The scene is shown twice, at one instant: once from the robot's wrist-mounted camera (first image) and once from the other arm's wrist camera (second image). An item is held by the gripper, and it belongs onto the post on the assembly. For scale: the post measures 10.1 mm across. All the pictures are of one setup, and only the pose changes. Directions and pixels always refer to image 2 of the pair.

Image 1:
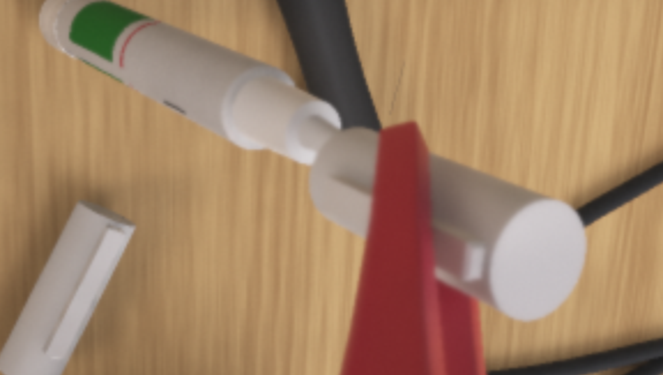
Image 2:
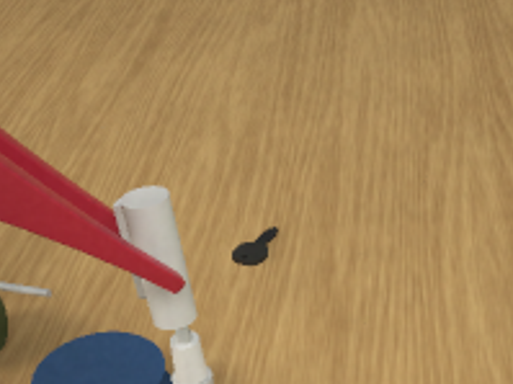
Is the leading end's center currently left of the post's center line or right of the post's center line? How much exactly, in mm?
Left, 1.3 mm
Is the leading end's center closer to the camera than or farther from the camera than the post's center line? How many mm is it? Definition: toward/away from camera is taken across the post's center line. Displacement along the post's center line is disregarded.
Closer, 2.9 mm
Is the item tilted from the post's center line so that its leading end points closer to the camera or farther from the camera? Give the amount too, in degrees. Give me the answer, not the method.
Closer, 4°
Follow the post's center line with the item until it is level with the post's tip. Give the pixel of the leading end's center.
[176, 320]

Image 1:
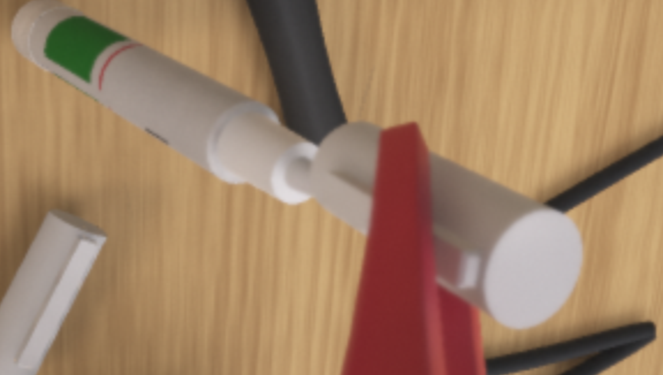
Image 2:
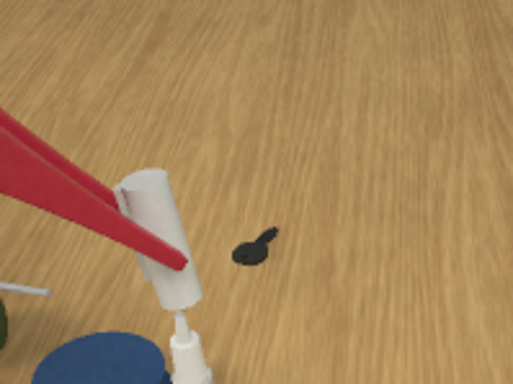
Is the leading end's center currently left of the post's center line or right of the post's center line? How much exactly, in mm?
Right, 1.6 mm
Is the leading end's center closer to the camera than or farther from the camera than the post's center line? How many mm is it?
Farther, 4.3 mm
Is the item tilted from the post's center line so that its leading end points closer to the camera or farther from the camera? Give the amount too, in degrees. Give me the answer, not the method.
Closer, 5°
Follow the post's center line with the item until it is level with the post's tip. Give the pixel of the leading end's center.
[183, 305]

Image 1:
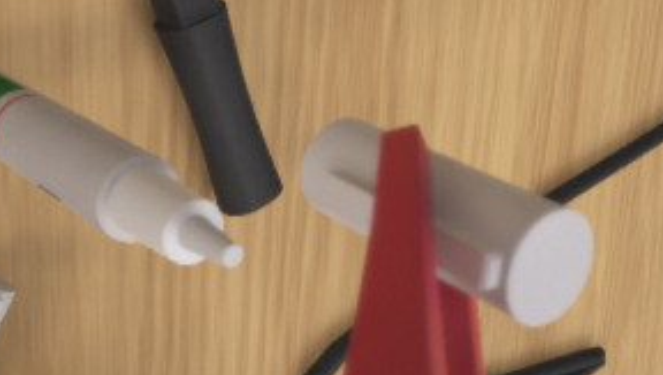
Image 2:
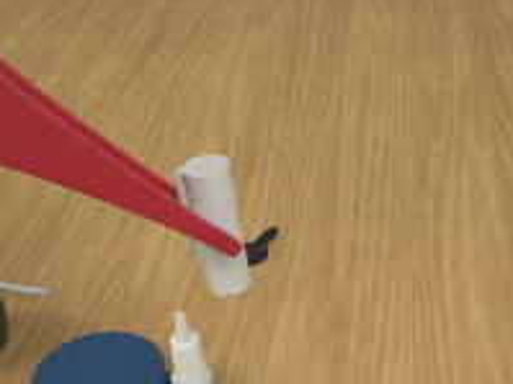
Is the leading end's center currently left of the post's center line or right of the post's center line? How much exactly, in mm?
Right, 16.4 mm
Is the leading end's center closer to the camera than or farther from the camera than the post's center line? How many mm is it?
Farther, 6.9 mm
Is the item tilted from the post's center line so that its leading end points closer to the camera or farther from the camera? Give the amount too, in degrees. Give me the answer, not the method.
Closer, 1°
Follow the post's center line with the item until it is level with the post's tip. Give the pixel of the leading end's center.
[230, 293]

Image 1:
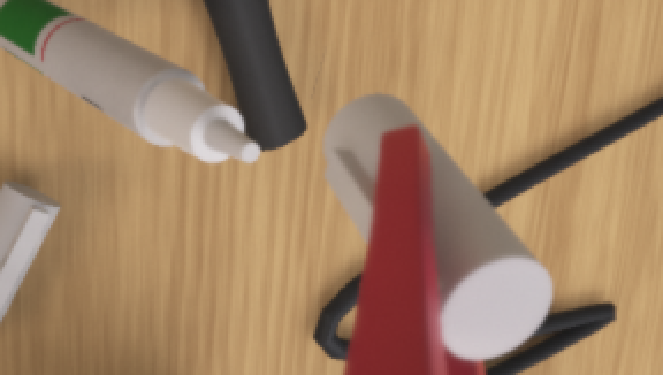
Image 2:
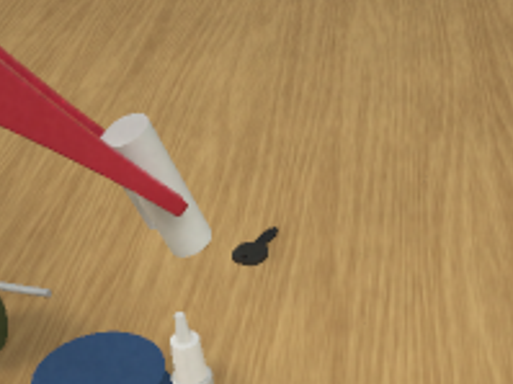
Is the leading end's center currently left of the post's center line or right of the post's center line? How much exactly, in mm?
Right, 7.5 mm
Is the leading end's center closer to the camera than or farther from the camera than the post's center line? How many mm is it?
Farther, 6.0 mm
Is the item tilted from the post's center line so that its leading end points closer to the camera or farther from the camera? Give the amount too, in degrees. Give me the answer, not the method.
Farther, 6°
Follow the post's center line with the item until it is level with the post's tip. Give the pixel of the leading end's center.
[201, 299]
